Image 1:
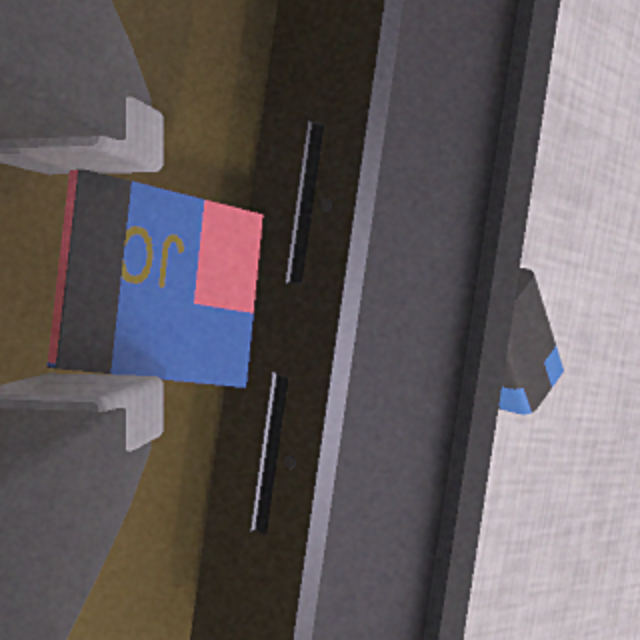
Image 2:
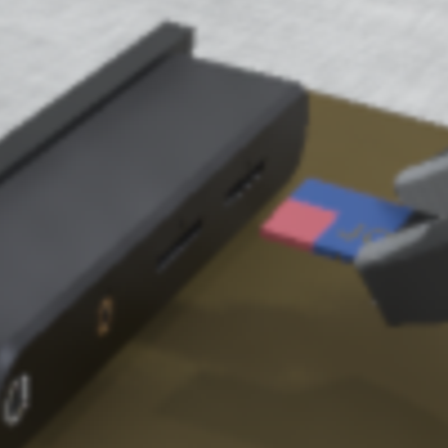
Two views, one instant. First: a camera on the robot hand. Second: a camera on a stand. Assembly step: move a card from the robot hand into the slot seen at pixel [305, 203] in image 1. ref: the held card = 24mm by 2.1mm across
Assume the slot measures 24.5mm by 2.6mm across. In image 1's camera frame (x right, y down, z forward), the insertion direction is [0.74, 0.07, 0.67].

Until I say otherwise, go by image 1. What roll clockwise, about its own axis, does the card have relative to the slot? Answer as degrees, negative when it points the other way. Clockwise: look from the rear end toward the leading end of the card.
-7
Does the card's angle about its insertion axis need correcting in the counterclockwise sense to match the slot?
No.
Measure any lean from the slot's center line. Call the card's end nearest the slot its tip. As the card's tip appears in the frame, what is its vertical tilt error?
Tip tilted down
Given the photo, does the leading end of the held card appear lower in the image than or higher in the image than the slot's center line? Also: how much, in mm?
Lower, 15.0 mm
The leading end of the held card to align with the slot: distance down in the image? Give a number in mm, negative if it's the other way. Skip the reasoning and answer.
-15.0
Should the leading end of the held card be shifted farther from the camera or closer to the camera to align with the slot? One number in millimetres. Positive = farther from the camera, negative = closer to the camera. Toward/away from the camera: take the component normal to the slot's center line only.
+6.5
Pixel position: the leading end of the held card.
[250, 300]
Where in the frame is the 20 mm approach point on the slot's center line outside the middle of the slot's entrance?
[210, 187]
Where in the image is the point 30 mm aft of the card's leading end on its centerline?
[76, 269]
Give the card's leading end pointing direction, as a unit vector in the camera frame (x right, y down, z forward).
[0.74, 0.14, 0.66]
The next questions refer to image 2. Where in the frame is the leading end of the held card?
[283, 206]
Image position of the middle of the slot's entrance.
[180, 243]
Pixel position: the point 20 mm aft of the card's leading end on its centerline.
[374, 233]
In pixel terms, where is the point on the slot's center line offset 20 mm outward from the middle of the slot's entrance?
[273, 267]
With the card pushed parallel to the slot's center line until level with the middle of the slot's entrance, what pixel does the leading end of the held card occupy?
[210, 188]
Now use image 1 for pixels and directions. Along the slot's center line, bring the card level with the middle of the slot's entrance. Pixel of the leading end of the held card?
[325, 305]
